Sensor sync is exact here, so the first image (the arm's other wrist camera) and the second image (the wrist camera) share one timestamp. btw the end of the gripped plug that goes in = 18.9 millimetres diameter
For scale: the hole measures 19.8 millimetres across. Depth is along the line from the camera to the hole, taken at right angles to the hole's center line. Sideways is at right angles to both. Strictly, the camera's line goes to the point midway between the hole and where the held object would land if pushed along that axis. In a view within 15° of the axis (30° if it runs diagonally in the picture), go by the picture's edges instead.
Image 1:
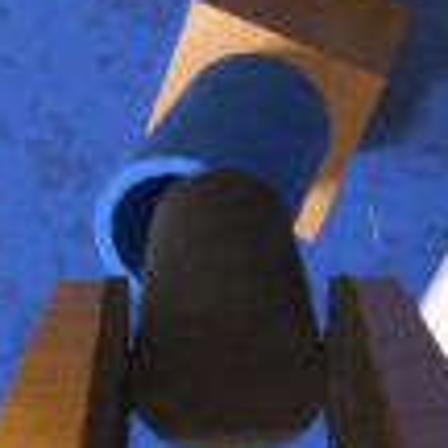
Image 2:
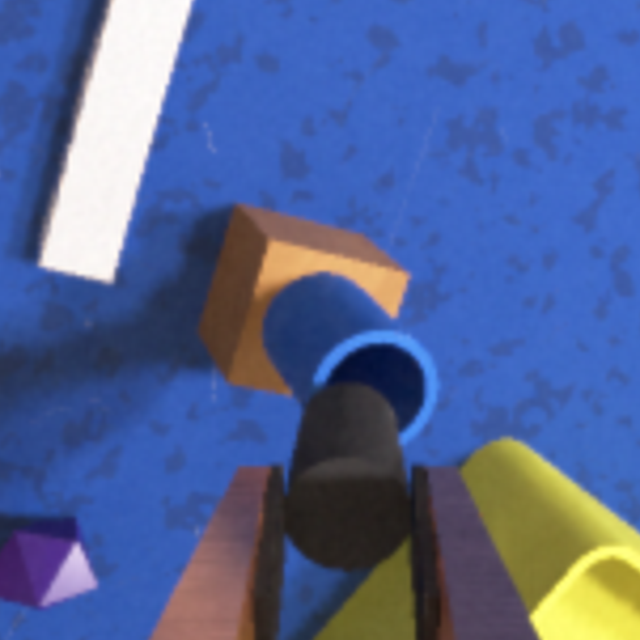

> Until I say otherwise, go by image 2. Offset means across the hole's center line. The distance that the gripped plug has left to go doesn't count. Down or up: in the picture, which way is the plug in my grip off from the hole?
down

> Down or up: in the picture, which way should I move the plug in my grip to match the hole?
up

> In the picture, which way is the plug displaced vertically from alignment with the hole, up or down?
Down

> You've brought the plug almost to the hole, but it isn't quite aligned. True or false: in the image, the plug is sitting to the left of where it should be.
True

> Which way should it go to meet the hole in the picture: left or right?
Right

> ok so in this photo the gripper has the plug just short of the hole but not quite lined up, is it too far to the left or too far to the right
too far to the left

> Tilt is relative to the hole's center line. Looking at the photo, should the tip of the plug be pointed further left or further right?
It should be pointed further left.

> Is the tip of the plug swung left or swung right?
It's swung right.

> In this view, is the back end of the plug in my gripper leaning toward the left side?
Yes
